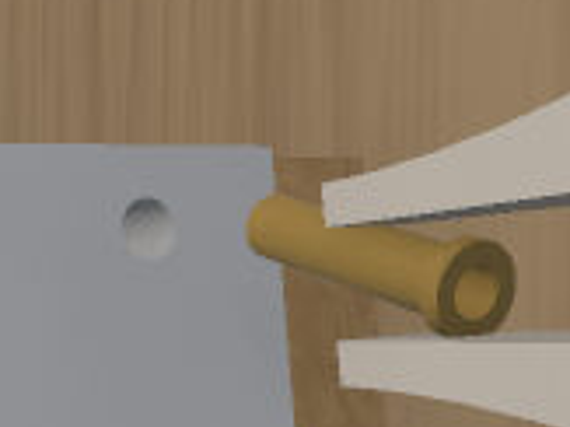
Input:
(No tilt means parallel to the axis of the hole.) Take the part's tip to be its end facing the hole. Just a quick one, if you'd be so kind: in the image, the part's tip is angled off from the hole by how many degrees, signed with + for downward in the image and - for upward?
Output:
-17°
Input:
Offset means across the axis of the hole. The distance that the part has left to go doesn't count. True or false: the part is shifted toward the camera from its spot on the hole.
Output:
False
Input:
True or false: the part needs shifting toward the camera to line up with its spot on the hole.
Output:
True
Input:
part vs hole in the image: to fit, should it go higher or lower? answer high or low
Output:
high
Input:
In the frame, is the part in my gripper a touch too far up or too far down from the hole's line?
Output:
down
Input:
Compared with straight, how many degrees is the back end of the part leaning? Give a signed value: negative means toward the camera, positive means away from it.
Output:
-2°
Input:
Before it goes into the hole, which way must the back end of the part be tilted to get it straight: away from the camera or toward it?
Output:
The back end must be tilted 2° away from the camera.
